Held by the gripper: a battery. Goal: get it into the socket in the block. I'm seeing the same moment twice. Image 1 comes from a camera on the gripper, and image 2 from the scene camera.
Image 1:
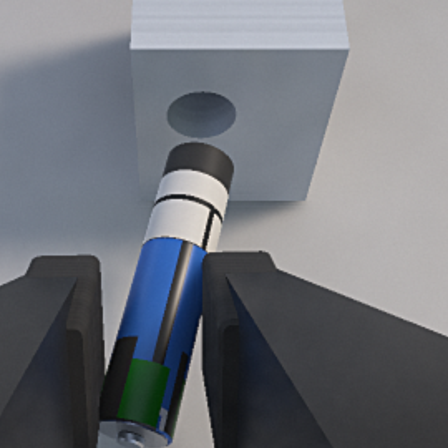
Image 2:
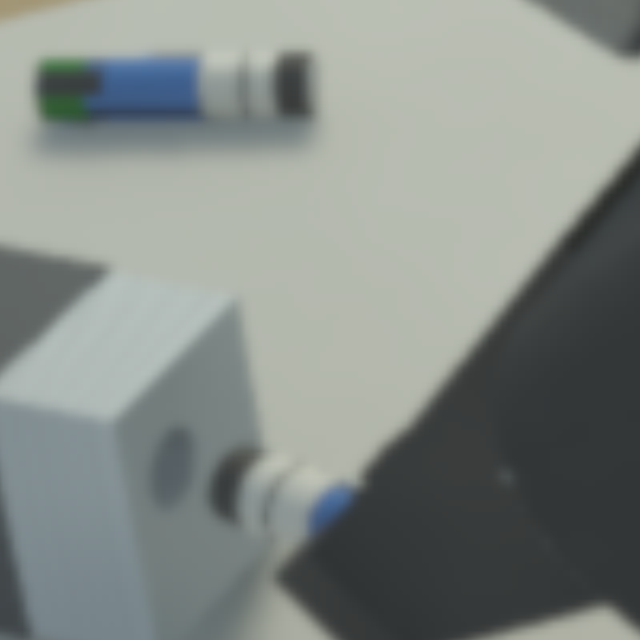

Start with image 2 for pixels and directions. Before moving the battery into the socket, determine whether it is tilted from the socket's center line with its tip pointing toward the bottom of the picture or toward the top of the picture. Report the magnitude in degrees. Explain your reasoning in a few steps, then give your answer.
Tip at [234, 482]
10 mm back along its center line: [291, 503]
If it were straight, that would be at [301, 495]
The difference has a component of 9.9 px toward the bottom of the picture
At about 7.71 px/mm, that's 9.9 / 7.71 = 1.3 mm
Its tail end leans asin(1.3 / 10) = 7° that way, so its tip points toward the top of the picture
Answer: 7° up

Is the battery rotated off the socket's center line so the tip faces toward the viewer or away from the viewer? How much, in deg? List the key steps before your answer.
Tip at [234, 482]
10 mm back along its center line: [291, 503]
If it were straight, that would be at [301, 495]
The difference has a component of 6.4 px toward the viewer
At about 3.73 px/mm, that's 6.4 / 3.73 = 1.7 mm
Its tail end leans asin(1.7 / 10) = 10° that way, so its tip points away from the viewer
Answer: 10° away
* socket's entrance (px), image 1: [201, 115]
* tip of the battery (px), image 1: [201, 162]
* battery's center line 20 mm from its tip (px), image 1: [173, 272]
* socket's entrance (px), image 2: [173, 468]
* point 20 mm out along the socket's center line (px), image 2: [306, 496]
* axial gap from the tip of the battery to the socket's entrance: 9.3 mm
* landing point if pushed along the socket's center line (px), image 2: [172, 469]
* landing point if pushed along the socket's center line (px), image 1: [200, 115]

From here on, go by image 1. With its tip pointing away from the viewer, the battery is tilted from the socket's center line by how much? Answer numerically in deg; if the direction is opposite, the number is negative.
1
